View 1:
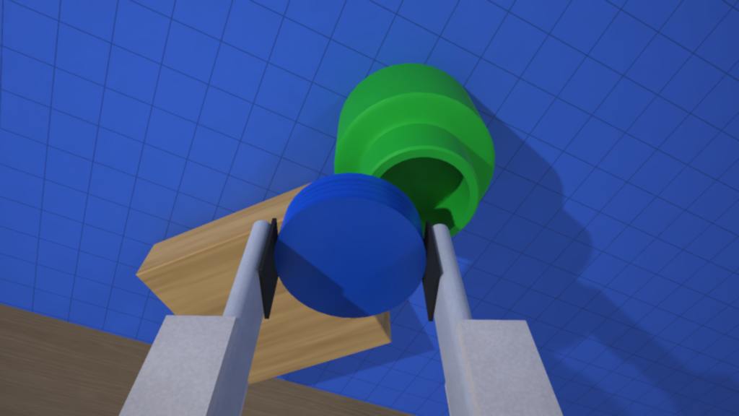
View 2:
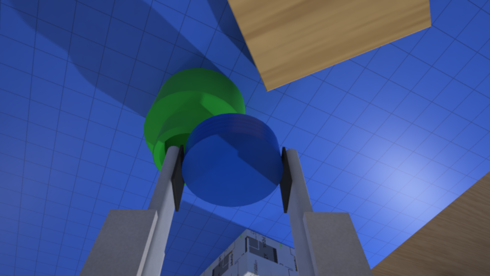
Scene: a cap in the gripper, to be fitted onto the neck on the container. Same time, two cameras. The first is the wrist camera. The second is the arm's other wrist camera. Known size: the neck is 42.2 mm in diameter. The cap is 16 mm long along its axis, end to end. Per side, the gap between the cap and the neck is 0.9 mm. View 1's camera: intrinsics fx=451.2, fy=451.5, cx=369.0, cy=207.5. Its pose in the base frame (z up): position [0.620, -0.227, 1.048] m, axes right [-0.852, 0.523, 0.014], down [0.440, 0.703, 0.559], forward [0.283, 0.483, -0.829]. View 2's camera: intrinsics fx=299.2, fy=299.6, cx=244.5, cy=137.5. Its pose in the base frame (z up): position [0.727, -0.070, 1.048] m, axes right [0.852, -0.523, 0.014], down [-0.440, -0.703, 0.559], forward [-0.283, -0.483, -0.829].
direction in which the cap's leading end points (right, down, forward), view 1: [0.01, -0.52, 0.85]
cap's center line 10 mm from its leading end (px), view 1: x=351, y=251

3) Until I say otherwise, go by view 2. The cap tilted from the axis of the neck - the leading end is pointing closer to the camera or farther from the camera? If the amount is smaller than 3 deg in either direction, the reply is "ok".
ok

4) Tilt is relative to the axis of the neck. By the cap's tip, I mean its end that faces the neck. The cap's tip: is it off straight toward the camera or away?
Toward, by 2°.
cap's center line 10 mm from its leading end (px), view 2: x=232, y=164
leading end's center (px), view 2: x=232, y=152
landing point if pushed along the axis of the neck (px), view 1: x=352, y=223
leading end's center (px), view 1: x=352, y=234
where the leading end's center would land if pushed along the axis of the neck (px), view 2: x=232, y=144

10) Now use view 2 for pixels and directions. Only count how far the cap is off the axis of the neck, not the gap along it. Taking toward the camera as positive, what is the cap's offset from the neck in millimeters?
13.3 mm

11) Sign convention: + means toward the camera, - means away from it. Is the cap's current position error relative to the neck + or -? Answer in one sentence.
The error is +.
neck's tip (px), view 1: x=420, y=200
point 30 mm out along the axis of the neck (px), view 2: x=181, y=198
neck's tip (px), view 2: x=190, y=159
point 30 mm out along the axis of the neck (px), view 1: x=431, y=256
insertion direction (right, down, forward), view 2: [-0.01, -0.56, 0.83]

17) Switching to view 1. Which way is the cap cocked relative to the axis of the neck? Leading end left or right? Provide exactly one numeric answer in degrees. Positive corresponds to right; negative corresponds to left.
1

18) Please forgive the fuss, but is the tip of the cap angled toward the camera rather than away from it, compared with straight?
No
